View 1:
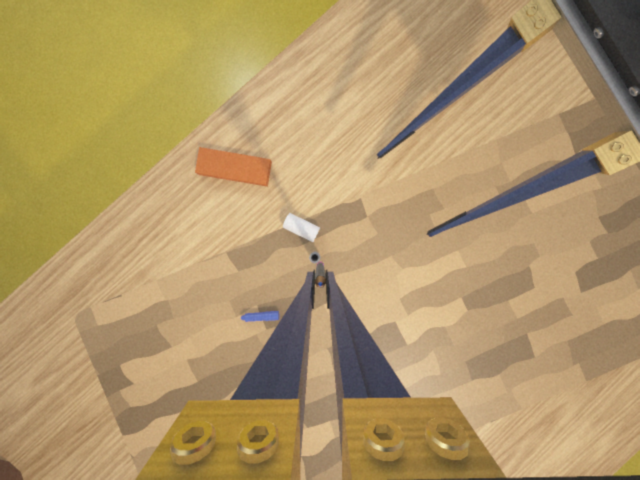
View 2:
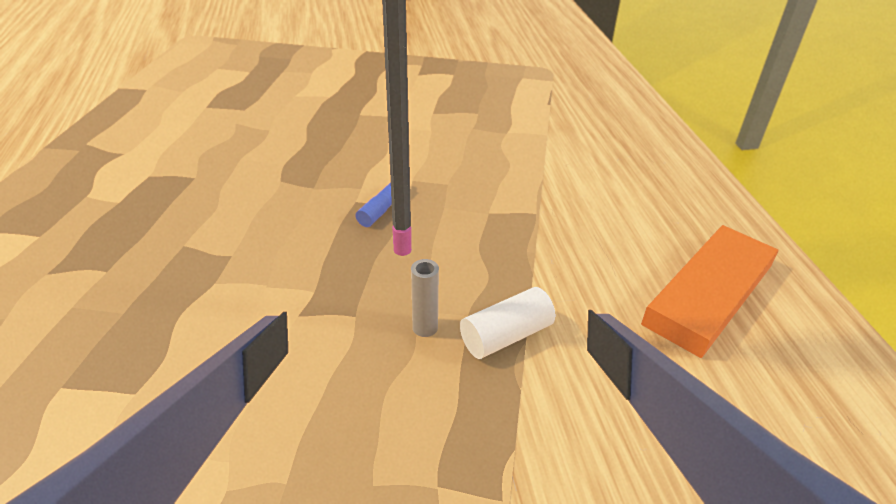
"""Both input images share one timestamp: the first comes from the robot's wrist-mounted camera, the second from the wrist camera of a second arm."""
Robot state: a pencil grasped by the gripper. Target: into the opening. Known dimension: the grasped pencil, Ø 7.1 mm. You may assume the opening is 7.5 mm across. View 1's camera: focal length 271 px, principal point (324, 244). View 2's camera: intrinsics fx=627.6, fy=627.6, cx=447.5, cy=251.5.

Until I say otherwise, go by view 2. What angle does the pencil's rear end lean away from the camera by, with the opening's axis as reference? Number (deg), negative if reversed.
0

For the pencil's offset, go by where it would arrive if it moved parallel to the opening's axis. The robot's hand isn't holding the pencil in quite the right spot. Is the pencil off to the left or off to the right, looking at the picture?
It's off to the left.
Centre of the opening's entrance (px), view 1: (314, 257)
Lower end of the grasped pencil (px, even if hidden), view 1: (320, 264)
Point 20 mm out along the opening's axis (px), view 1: (314, 258)
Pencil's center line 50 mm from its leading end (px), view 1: (320, 269)
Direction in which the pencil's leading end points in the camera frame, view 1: [-0.02, 0.00, 1.00]
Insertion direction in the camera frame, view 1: [-0.02, 0.00, 1.00]
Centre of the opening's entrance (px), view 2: (425, 268)
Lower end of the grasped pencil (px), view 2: (402, 251)
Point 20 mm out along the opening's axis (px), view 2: (424, 229)
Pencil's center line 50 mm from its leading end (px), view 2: (398, 139)
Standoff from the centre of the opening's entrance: 9.7 mm
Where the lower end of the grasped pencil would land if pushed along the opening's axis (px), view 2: (403, 270)
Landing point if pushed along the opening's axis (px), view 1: (320, 264)

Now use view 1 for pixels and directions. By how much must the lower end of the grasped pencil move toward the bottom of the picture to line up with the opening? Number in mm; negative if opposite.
-6.6

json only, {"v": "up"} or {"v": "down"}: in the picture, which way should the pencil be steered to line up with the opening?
{"v": "up"}
